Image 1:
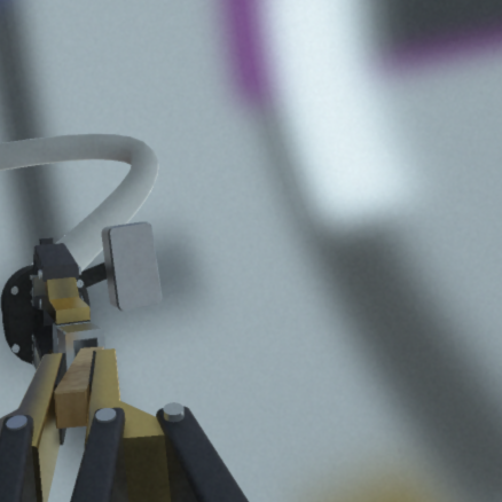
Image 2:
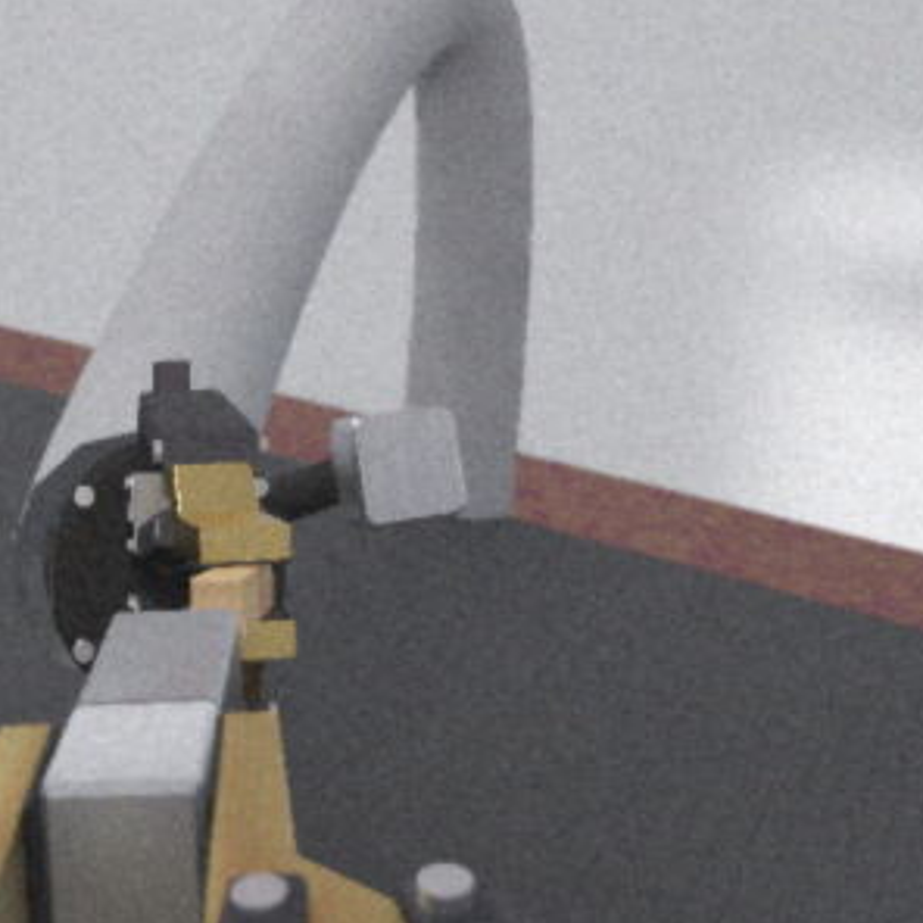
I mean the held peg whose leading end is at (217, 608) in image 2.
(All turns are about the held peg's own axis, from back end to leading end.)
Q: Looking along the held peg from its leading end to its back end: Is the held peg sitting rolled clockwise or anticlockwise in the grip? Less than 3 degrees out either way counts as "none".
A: none
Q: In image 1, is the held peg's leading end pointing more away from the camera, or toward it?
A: Away
